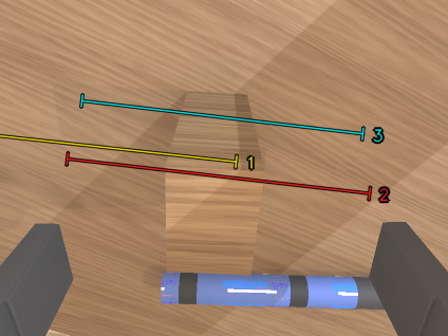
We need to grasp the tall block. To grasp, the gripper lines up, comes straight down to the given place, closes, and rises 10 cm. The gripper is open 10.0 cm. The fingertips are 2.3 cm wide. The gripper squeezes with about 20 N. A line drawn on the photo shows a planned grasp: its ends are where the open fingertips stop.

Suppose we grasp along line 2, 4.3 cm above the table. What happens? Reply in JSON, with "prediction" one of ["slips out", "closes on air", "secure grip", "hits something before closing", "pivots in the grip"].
{"prediction": "secure grip"}
